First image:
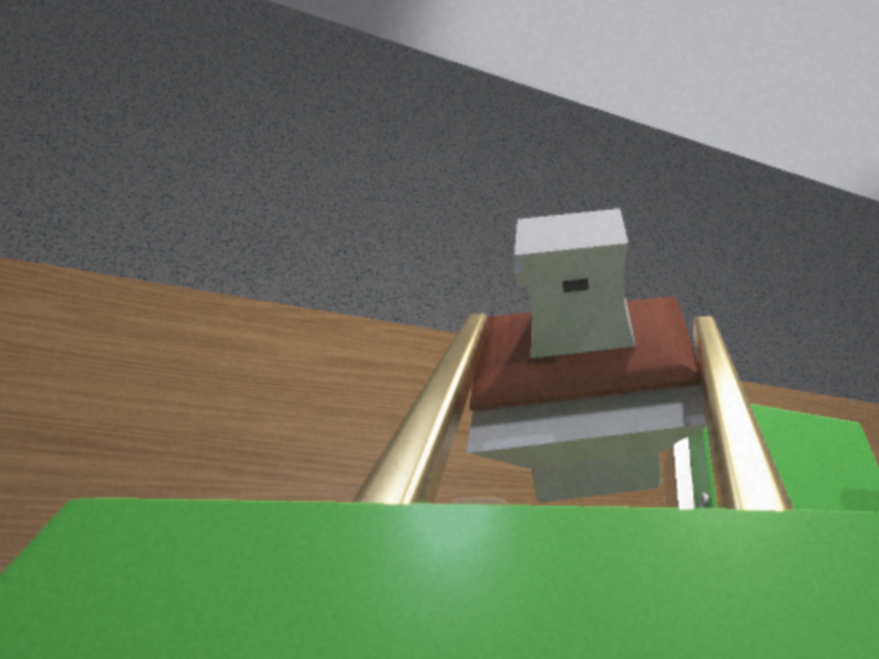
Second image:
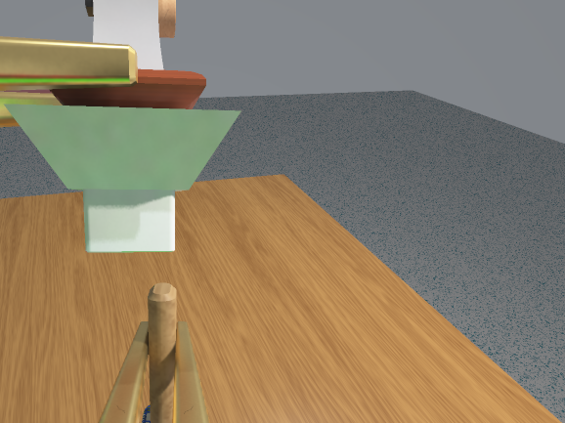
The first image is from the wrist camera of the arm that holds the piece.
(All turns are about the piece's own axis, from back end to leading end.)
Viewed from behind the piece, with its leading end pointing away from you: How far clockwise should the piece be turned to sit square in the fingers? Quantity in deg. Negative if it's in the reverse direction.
7
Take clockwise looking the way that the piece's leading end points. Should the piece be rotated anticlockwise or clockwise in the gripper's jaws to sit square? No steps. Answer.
clockwise
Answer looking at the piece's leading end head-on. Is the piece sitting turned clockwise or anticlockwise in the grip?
clockwise
